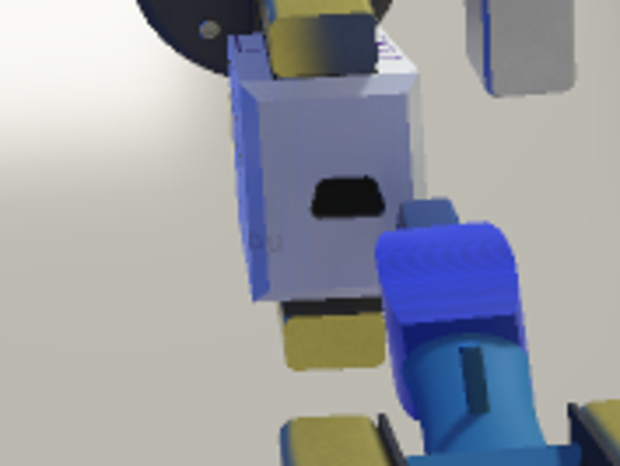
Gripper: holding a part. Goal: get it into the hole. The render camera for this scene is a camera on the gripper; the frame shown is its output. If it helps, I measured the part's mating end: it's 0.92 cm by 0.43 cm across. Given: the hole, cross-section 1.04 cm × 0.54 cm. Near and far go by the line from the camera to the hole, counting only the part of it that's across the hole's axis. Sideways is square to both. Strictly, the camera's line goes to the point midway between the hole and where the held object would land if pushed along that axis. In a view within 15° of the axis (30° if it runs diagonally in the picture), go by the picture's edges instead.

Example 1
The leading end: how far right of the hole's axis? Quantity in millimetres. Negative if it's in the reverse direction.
9.3
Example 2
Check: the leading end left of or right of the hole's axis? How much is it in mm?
right, 9.3 mm
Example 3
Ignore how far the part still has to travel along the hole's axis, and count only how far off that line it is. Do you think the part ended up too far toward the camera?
No
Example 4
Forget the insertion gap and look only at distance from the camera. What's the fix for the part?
Move it toward the camera.
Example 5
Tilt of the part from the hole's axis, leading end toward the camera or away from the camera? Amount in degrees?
toward, 3 degrees
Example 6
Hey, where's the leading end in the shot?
(426, 212)
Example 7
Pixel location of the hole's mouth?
(347, 197)
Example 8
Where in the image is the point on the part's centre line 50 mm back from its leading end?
(472, 399)
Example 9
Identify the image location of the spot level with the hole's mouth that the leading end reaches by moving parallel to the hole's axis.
(422, 206)
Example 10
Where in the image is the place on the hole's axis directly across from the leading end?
(350, 203)
